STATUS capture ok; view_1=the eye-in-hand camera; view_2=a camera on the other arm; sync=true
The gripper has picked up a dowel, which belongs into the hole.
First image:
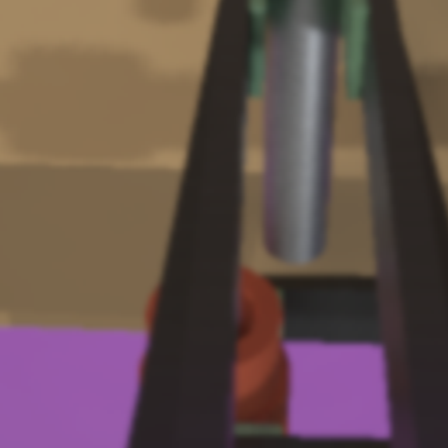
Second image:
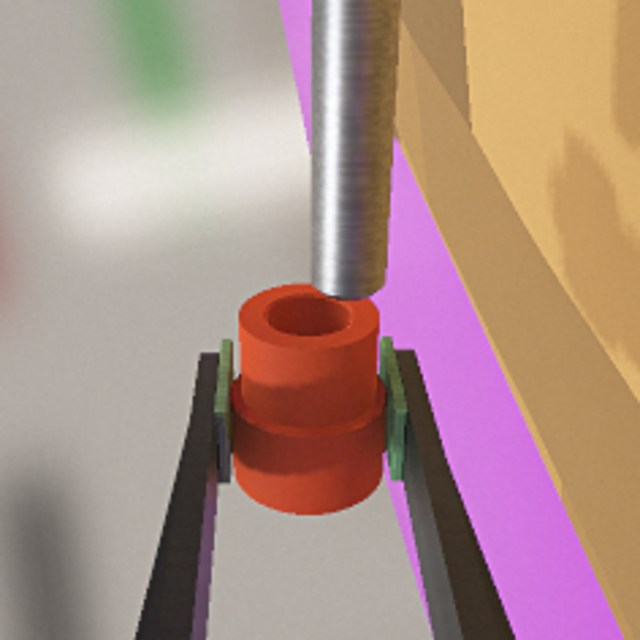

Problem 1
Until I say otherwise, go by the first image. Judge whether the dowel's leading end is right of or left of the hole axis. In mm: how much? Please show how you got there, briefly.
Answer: Leading end at [294, 245], hole at [213, 312]
Gap along the axis ≈ 8.4 mm
Pushed straight in, it lands at [292, 291]
Its miss has a component of 78.6 px right
Scale that way ≈ 7.71 px/mm
Offset = 78.6 / 7.71 = 10.2 mm
=> 10.2 mm right
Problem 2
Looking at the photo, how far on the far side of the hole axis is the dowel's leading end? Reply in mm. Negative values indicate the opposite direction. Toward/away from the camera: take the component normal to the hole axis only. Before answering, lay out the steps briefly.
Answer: The first image: leading end at [294, 245], hole at [213, 312]
The second image: leading end at [347, 289], hole at [308, 313]
Let g be the gap along the axis, d the offset away from the first image's camera, and s the offset to the right in the first image
s ≈ 10.2 mm
In the first image it looks 7.9 mm out along the axis: 0.65 g + 0.76 d - 0.04 s = 7.9
In the second image it looks 2.7 mm out along the axis: 0.88 g + 0.02 d - 0.47 s = 2.7
Solving: g = 8.4 mm, d = 3.7 mm
=> 3.7
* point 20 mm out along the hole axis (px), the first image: [211, 198]
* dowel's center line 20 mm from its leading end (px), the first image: [299, 124]
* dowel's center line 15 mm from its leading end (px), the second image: [351, 155]
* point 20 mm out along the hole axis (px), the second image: [309, 156]
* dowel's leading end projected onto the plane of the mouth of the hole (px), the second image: [345, 355]
